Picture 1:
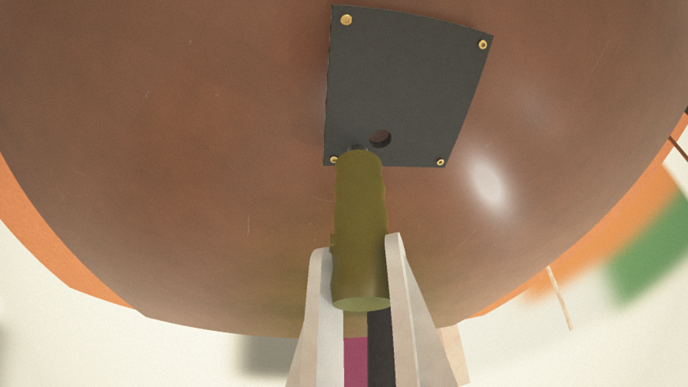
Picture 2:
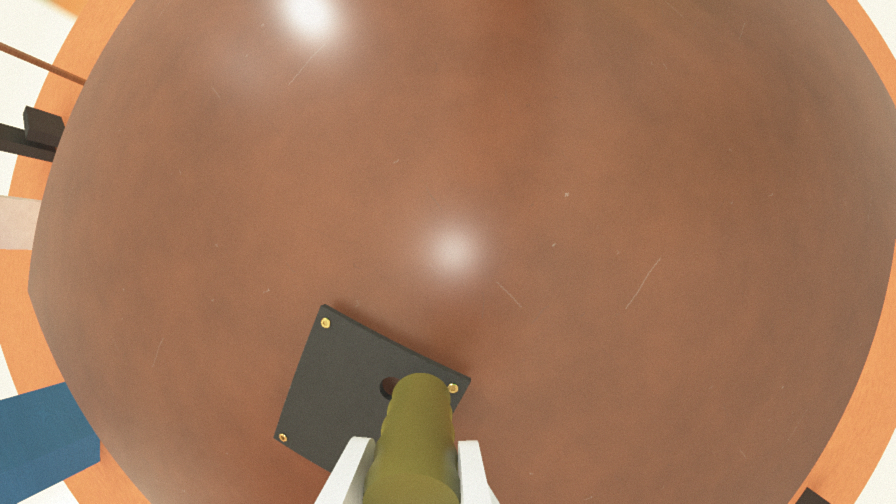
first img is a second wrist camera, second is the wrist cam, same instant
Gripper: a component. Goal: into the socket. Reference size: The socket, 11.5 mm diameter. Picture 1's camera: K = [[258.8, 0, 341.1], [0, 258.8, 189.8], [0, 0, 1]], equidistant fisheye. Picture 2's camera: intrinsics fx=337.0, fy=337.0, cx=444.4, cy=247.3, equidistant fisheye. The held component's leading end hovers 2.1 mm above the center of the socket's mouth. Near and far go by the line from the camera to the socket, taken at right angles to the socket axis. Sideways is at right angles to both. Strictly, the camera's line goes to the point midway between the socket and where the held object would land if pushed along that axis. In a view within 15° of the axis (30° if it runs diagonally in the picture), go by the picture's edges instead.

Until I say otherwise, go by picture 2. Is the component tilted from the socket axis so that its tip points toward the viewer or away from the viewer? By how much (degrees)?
4° away
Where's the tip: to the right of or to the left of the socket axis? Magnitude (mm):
11.2 mm right
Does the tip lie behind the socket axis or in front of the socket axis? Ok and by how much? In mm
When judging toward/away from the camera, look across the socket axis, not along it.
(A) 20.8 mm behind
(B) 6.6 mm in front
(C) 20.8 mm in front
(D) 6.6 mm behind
B
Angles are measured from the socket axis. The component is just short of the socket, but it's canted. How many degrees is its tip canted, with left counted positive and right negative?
+5°
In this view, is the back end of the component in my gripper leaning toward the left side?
No
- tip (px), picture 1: (357, 152)
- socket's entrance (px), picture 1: (380, 139)
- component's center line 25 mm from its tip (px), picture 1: (359, 191)
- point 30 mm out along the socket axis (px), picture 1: (394, 181)
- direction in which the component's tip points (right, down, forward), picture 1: [0.01, -0.77, 0.64]
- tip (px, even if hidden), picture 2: (422, 389)
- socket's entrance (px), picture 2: (392, 389)
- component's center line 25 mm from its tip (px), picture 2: (419, 415)
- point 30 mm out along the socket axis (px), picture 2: (373, 421)
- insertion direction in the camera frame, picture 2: [0.07, 0.02, 1.00]
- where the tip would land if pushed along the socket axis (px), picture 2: (422, 387)
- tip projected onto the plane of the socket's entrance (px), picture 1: (356, 149)
